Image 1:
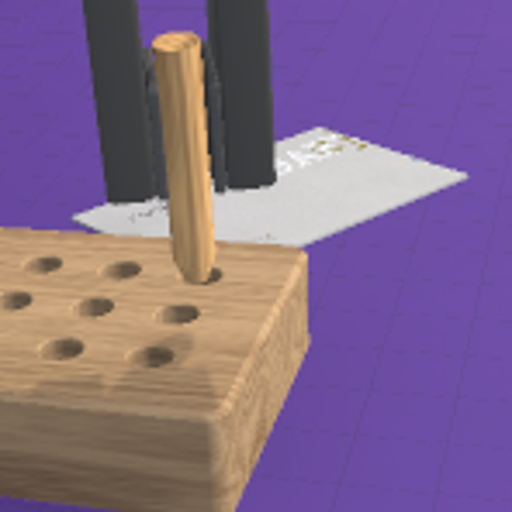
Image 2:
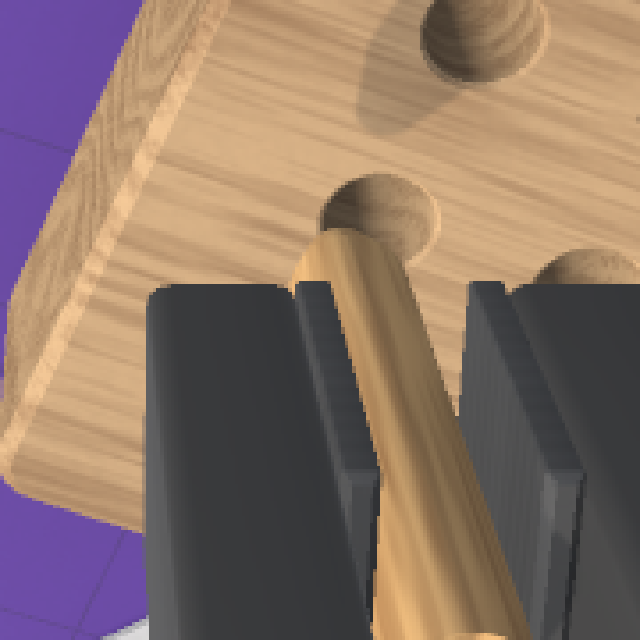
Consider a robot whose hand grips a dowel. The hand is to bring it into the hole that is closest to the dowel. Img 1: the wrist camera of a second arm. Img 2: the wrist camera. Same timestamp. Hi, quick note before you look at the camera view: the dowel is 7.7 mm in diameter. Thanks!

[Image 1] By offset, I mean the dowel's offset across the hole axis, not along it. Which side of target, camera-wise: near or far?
Near.
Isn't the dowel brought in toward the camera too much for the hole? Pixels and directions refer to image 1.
Yes
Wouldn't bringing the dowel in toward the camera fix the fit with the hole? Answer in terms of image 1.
No
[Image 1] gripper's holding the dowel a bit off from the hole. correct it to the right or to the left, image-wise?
to the left
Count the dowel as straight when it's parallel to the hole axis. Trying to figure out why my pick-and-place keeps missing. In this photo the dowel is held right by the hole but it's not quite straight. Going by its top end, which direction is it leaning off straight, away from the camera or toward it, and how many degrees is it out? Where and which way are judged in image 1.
Toward the camera, 6°
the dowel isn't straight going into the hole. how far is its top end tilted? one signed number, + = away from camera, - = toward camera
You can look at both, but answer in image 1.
-6°
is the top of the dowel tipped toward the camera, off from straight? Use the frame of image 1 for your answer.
yes
